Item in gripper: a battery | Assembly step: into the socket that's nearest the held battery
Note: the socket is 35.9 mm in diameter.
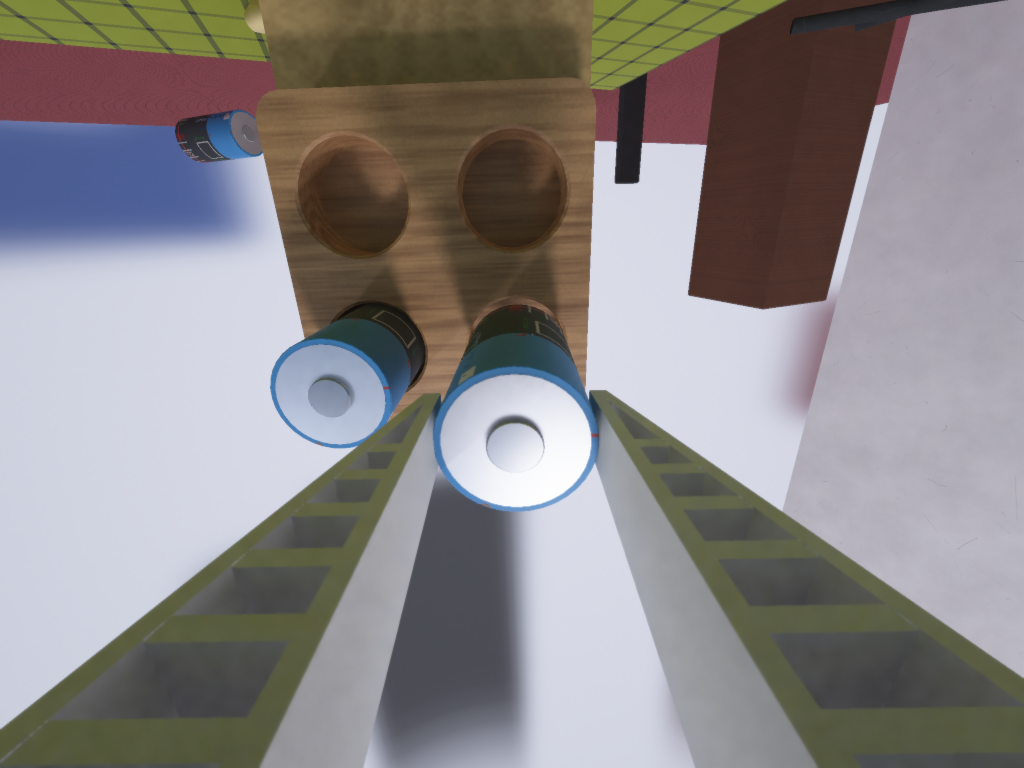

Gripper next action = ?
Move the battery 1.7 mm further from the camera. Then guide it straight in.

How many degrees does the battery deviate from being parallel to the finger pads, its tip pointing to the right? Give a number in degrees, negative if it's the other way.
+2
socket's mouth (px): x=516, y=346
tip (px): x=517, y=353
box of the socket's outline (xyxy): [468, 298, 564, 391]
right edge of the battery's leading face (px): x=566, y=349
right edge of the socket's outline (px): x=565, y=342
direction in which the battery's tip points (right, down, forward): [0.03, -0.37, 0.93]
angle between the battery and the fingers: 2 degrees
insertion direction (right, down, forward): [0.00, -0.37, 0.93]
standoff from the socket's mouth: 13.6 mm
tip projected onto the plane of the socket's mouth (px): x=516, y=342
